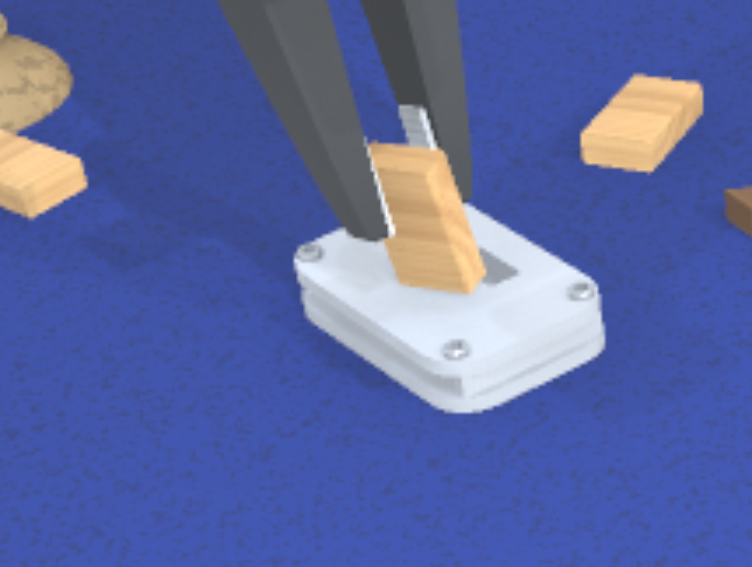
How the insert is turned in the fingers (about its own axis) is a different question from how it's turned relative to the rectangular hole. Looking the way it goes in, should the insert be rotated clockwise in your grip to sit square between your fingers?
Yes

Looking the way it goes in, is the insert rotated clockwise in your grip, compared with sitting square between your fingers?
No

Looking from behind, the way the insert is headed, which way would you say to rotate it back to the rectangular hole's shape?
Clockwise.

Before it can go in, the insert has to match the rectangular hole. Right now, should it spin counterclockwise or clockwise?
clockwise

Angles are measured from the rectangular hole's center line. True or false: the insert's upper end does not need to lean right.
false

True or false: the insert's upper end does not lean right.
true

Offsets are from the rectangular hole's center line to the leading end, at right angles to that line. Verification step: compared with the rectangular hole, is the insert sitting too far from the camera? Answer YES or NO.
NO

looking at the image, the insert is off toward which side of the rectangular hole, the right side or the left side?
the left side

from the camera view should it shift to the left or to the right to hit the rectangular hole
to the right

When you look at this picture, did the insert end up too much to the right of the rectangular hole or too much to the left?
left

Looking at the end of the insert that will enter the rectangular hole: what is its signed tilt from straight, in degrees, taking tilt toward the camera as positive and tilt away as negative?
-5°

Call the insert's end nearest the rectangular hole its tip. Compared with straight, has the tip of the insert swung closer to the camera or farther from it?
farther

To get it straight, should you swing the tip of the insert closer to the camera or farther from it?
closer
